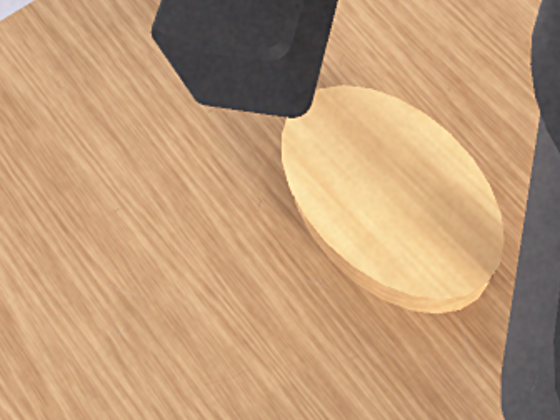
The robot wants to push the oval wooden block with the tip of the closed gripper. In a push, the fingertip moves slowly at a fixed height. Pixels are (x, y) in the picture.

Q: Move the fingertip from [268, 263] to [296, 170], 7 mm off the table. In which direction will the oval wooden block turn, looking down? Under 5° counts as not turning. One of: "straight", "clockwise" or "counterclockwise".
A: clockwise
